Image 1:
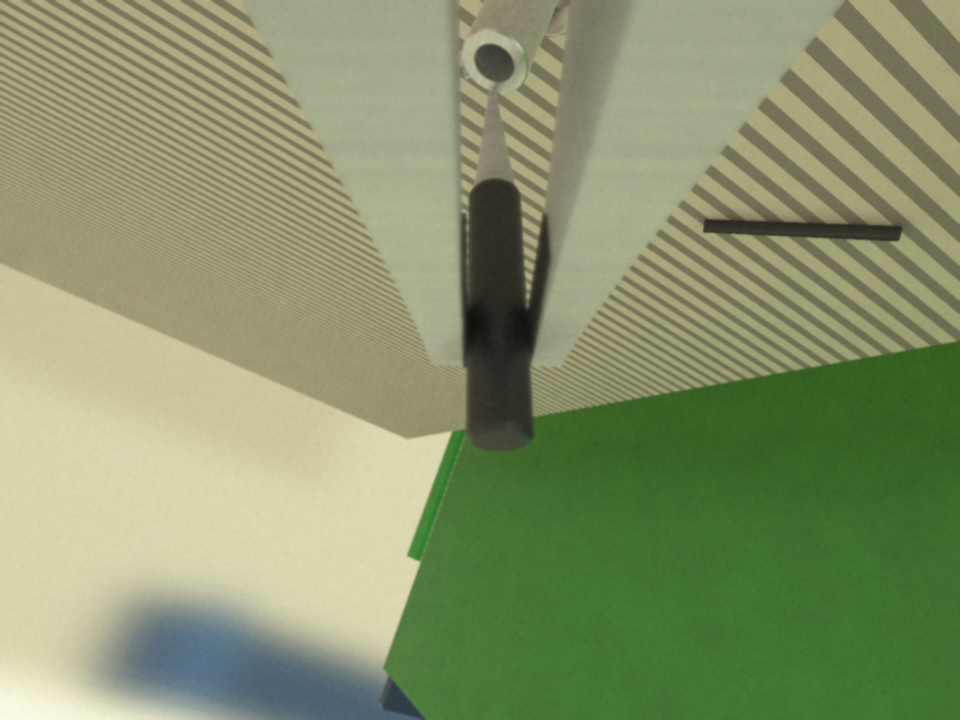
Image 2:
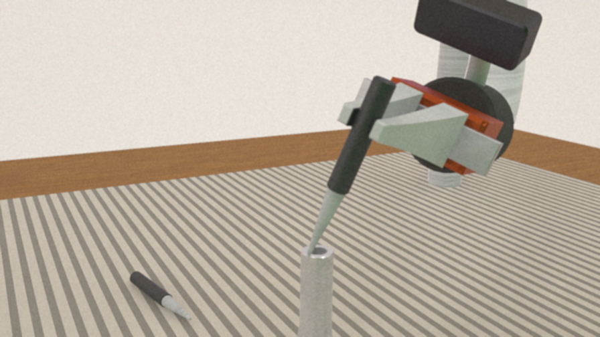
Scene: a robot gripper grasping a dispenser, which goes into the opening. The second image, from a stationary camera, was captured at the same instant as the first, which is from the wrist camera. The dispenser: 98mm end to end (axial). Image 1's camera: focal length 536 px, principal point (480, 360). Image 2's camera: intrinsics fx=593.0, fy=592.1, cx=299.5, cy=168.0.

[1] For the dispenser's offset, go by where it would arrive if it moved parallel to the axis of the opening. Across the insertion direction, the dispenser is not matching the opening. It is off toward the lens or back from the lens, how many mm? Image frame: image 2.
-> Toward the lens, 7.2 mm.
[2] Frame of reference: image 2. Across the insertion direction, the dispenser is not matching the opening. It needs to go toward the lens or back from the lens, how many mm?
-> Back from the lens, 7.2 mm.
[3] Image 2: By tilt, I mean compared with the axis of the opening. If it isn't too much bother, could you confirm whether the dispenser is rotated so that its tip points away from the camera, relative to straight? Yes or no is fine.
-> Yes
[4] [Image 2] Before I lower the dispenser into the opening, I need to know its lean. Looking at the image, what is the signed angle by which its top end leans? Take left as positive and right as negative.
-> -21°
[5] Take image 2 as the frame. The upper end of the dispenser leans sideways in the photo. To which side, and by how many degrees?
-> Right, 21°
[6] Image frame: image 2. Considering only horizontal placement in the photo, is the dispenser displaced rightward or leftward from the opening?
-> It's displaced leftward.
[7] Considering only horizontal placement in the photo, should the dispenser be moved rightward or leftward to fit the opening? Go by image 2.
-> It should be moved rightward.
